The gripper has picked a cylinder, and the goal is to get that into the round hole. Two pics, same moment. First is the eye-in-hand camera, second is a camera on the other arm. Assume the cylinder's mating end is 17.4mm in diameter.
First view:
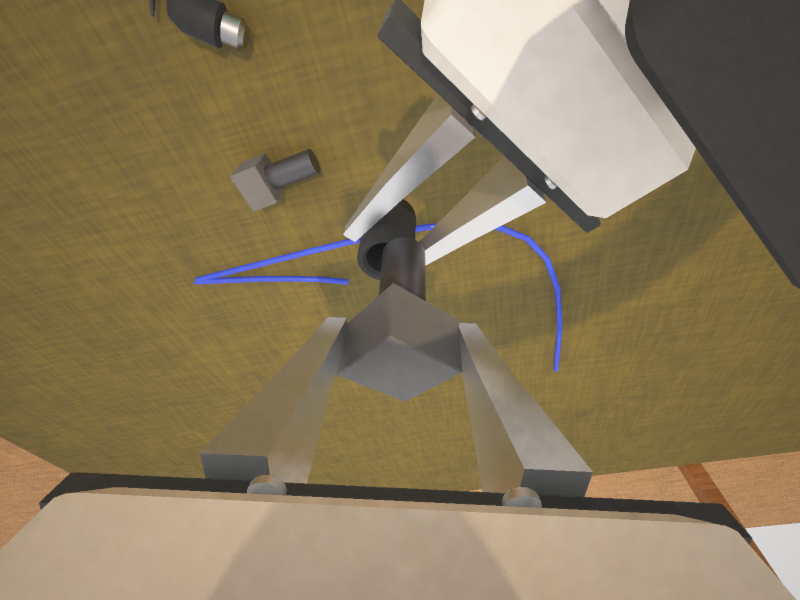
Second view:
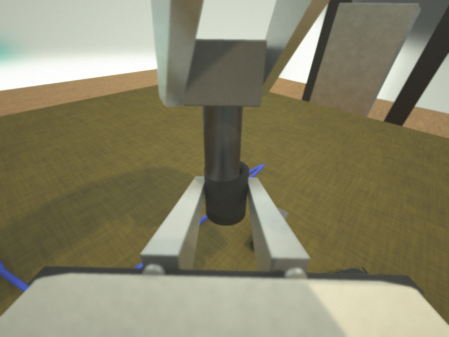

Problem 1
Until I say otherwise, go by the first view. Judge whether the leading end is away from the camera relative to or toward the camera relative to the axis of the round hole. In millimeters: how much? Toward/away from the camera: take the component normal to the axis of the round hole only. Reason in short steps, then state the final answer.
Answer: The first view: leading end at (404, 254), round hole at (386, 260)
The second view: leading end at (222, 172), round hole at (226, 168)
Let g be the gap along the axis, d the offset away from the first view's camera, and s the offset to the right in the first view
s ≈ 7.3 mm
In the first view it looks -3.5 mm out along the axis: 0.68 g + 0.73 d - 0.03 s = -3.5
In the second view it looks -2.4 mm out along the axis: 0.88 g + 0.39 d - 0.27 s = -2.4
Solving: g = 2.6 mm, d = -6.9 mm
=> Toward, 6.9 mm
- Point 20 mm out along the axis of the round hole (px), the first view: (382, 295)
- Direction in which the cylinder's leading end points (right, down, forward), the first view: [0.04, -0.75, 0.66]
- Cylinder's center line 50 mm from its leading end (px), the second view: (223, 59)
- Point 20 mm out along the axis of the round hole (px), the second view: (227, 133)
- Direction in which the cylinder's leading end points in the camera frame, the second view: [-0.01, 0.88, 0.47]
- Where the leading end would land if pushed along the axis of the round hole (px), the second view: (222, 177)
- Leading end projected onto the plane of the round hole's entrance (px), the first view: (404, 250)
